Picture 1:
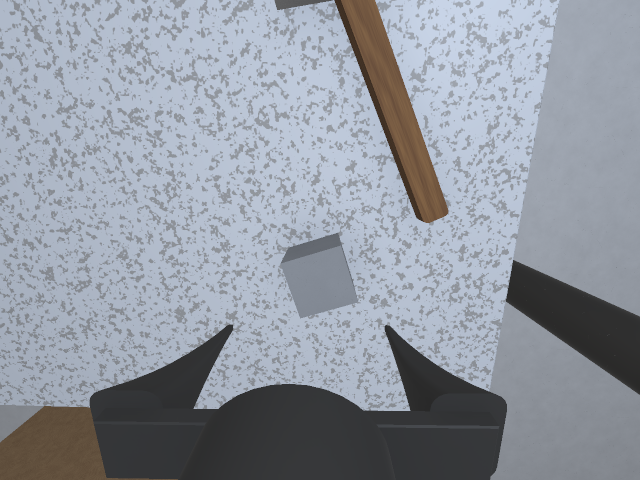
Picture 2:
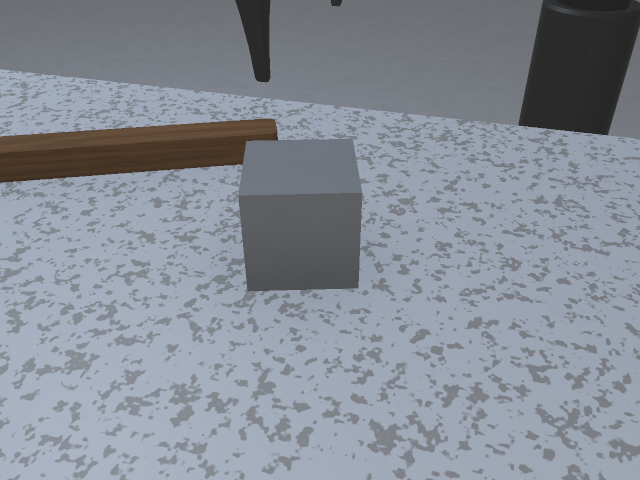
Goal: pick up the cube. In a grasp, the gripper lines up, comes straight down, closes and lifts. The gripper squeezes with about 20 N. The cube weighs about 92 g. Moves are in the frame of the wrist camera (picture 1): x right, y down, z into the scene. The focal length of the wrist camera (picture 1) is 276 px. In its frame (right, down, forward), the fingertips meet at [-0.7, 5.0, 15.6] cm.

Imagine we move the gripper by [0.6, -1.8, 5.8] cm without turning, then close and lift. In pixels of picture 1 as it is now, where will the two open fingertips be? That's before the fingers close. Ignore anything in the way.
[263, 280] and [374, 280]

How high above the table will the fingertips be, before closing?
4.0 cm

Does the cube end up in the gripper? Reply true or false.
true
